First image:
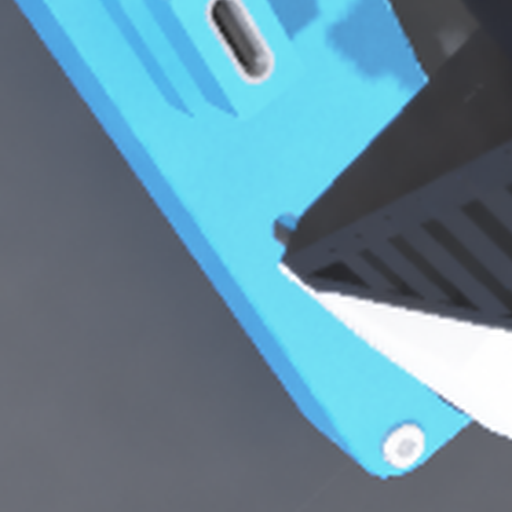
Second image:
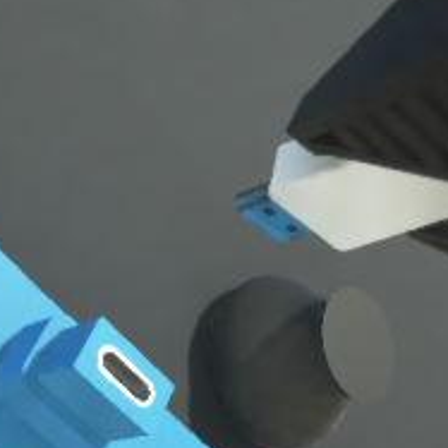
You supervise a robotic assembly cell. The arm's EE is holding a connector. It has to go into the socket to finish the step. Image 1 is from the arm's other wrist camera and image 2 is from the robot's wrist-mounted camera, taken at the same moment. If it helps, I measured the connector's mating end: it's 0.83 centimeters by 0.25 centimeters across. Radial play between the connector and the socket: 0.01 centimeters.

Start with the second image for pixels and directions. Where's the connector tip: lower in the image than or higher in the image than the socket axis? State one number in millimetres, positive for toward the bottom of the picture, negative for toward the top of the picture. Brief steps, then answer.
Leading end at (259, 218), socket at (126, 376)
Gap along the axis ≈ 23.6 mm
Pushed straight in, it lands at (120, 269)
Its miss has a component of 104.2 px toward the top of the picture
Scale that way ≈ 8.21 px/mm
Offset = 104.2 / 8.21 = 12.7 mm
Answer: -12.7
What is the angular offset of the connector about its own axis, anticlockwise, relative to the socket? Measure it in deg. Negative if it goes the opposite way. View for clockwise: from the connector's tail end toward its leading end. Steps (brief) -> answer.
Across its leading end, its midline runs from (257, 228) to (261, 209)
Matched to the socket, that would run from (255, 226) to (263, 211)
So it's rolled about 15° anticlockwise
Answer: 15
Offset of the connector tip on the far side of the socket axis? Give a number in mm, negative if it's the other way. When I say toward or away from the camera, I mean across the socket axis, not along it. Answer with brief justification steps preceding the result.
The second image: leading end at (259, 218), socket at (126, 376)
The first image: leading end at (307, 247), socket at (240, 38)
Let g be the gap along the axis, d the offset away from the second image's camera, and s the offset downward in the second image
s ≈ -12.7 mm
In the second image it looks 17.9 mm out along the axis: 0.65 g + 0.76 d + 0.06 s = 17.9
In the first image it looks 10.6 mm out along the axis: 0.45 g - 0.85 d - 0.29 s = 10.6
Solving: g = 23.6 mm, d = 4.4 mm
Answer: 4.4
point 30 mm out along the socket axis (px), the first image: (411, 104)
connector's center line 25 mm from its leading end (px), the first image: (485, 358)
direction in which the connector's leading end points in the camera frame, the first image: [-0.46, -0.36, 0.81]
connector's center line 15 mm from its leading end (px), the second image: (370, 178)
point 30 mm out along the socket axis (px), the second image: (317, 328)
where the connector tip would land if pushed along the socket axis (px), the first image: (191, 175)
